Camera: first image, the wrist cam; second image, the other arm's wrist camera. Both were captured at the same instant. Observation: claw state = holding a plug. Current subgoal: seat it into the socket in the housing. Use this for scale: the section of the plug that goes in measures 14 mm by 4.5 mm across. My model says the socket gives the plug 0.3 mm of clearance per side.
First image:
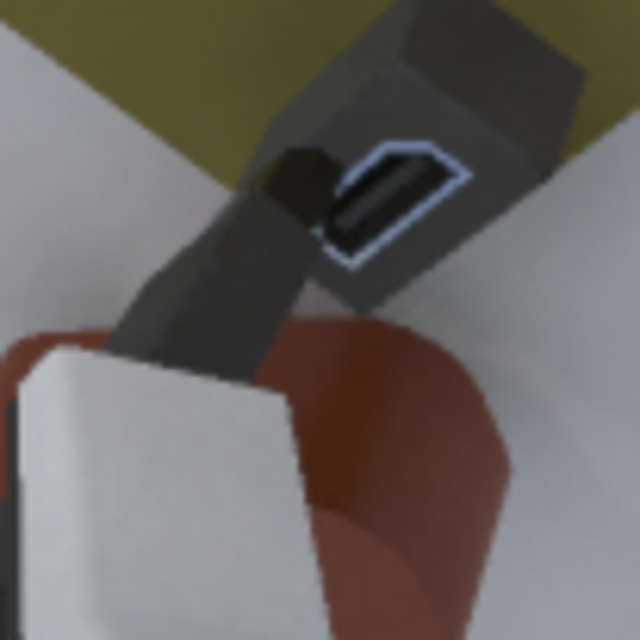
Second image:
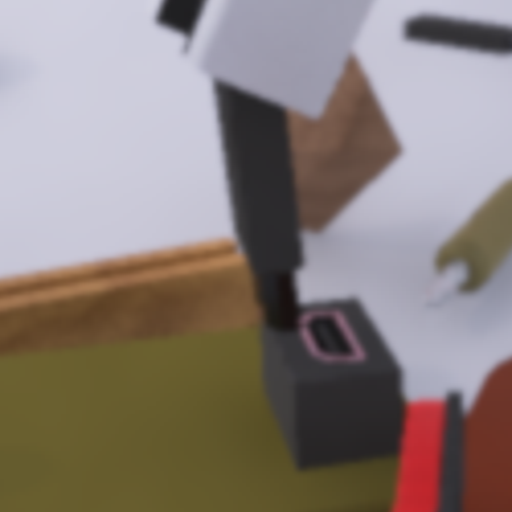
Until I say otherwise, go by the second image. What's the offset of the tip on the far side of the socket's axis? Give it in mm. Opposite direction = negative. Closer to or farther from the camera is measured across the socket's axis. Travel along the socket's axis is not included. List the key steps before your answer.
The second image: tip at [276, 311], socket at [328, 336]
The first image: tip at [275, 194], socket at [377, 199]
Let g be the gap along the axis, d the offset away from the second image's camera, and s the offset to the right in the second image
s ≈ -7.0 mm
In the second image it looks 3.5 mm out along the axis: 0.9 g + 0.44 d + 0.01 s = 3.5
In the first image it looks 2.6 mm out along the axis: 0.69 g - 0.62 d + 0.39 s = 2.6
Solving: g = 5.3 mm, d = -2.7 mm
So: -2.7
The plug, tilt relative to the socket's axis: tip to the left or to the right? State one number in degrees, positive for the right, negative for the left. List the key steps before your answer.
Tip at [276, 311]
20 mm back along its center line: [258, 174]
If it were straight, that would be at [270, 173]
The difference has a component of 11.5 px to the left
At about 7.78 px/mm, that's 11.5 / 7.78 = 1.5 mm
Its back end leans asin(1.5 / 20) = 4° that way, so its tip points to the right
So: 4
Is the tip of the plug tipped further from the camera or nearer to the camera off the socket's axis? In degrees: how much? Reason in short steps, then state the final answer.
If it were straight, the plug would be seen about 65° from end-on
It's seen about 64° from end-on
Its back end leans 65 - 64 = 1° nearer to the camera, so its tip points further from the camera
So: Further, 1 degree
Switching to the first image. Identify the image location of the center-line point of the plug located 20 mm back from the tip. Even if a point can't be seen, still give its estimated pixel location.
[176, 356]
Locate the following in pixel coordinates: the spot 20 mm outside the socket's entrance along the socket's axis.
[306, 371]
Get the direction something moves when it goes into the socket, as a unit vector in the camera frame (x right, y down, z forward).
[0.42, -0.60, 0.68]
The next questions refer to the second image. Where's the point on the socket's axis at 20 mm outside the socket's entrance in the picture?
[325, 203]
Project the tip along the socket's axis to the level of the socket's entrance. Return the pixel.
[278, 346]
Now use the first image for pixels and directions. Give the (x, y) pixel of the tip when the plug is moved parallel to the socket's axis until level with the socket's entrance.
[295, 153]
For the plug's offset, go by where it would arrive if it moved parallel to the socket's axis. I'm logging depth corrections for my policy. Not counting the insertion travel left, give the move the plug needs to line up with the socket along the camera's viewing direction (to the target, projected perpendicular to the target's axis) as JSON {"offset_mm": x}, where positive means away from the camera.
{"offset_mm": 1.2}
